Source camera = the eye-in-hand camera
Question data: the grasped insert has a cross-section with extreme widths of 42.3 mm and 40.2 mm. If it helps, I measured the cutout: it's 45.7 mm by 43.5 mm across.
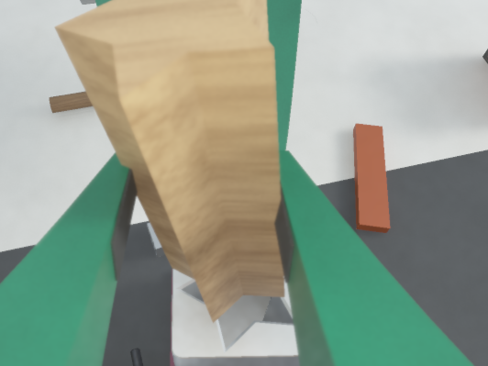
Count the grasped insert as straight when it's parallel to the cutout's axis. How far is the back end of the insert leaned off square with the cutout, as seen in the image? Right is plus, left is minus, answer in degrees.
-10°
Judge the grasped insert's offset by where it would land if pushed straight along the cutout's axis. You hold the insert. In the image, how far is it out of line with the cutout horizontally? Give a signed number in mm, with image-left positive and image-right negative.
+5.2 mm
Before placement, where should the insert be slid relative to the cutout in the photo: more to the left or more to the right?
It should be slid more to the right.
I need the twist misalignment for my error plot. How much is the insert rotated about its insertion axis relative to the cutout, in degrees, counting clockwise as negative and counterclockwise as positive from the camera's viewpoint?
-2°
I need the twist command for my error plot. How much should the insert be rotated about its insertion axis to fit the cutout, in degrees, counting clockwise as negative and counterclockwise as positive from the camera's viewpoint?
2°
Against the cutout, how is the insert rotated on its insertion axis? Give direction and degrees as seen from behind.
Clockwise 2°
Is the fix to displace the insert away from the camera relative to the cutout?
No
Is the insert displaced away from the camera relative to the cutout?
Yes
